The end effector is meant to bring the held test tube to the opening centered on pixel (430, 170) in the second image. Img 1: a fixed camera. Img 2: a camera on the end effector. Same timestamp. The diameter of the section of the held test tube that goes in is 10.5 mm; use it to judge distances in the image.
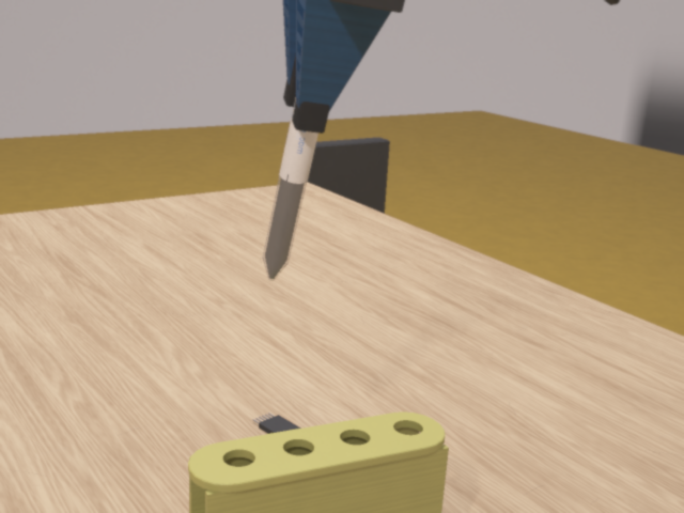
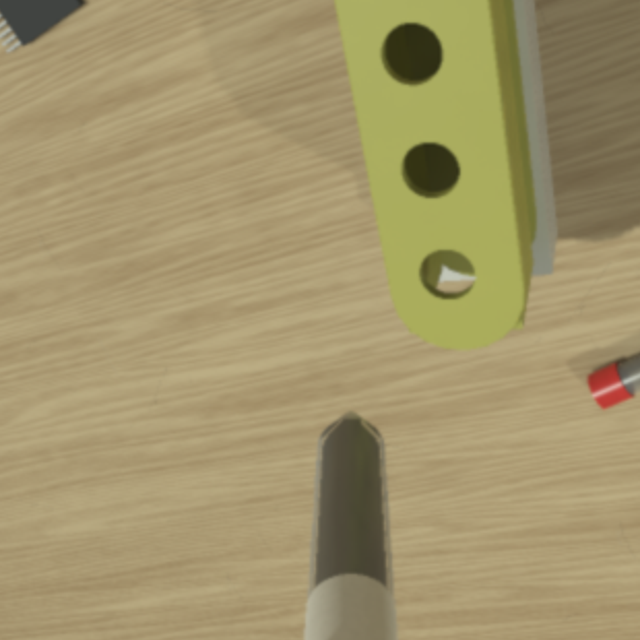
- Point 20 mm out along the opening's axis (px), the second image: (414,204)
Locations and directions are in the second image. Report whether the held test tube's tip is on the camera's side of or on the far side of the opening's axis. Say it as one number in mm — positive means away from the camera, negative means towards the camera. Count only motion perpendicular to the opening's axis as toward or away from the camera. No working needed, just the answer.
13.1
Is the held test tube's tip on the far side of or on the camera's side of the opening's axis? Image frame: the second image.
Far side
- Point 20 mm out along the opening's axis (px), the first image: (300,405)
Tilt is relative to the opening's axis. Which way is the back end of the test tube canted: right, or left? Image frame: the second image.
It's canted right.
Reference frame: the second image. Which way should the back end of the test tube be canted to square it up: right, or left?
It should be canted left.
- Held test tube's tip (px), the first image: (271,279)
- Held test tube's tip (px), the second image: (350,418)
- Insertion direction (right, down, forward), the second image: [0.25, -0.46, 0.85]
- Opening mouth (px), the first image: (298,447)
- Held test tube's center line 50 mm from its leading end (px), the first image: (295,166)
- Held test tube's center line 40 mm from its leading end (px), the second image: (351,579)
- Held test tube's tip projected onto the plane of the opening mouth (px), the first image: (266,450)
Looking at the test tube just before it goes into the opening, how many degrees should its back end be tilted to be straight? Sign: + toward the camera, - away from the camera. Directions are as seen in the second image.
-11°
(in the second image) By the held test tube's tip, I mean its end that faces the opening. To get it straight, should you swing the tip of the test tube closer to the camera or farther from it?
closer
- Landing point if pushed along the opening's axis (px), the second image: (429,227)
